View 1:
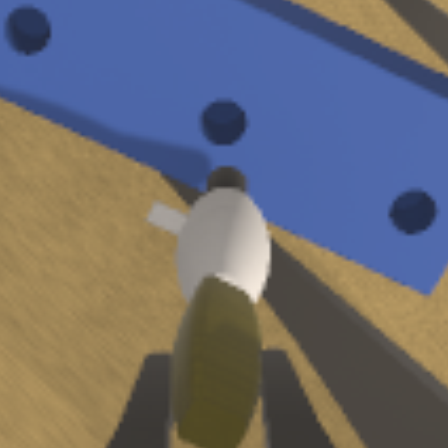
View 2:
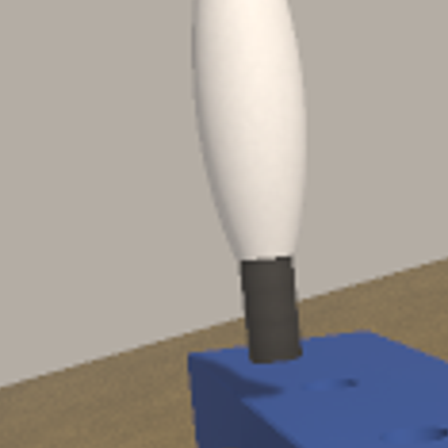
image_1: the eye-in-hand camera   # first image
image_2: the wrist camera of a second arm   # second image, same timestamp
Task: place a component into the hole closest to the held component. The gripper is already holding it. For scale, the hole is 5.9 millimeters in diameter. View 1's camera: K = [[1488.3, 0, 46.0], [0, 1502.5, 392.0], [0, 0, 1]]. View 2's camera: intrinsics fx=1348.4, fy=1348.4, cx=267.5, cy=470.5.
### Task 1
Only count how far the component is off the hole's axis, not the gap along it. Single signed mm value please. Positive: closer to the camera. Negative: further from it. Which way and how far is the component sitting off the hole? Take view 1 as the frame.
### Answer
-7
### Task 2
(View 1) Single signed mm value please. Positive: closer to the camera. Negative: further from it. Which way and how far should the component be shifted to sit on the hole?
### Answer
7
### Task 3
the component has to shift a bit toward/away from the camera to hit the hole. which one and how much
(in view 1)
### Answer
toward, 7 mm
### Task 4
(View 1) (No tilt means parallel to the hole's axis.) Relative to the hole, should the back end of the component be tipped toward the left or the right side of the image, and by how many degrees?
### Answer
Toward the right side, 2.0 degrees
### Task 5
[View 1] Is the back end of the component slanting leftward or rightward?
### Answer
It slants leftward.
